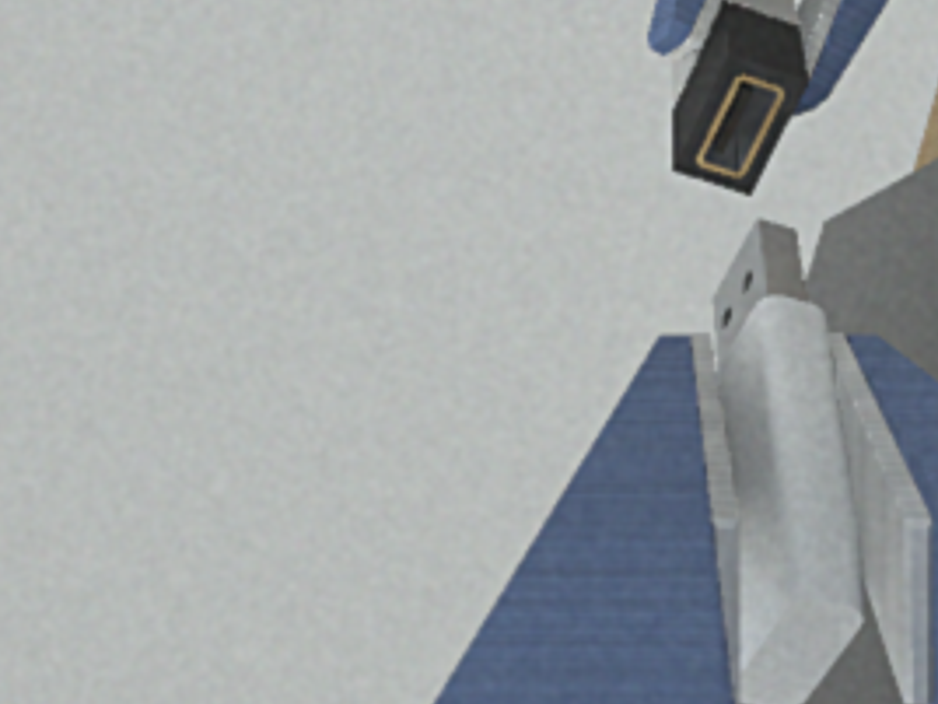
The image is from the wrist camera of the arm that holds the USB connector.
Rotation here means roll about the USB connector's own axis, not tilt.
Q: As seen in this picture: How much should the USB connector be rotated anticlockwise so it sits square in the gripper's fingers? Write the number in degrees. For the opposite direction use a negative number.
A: +21
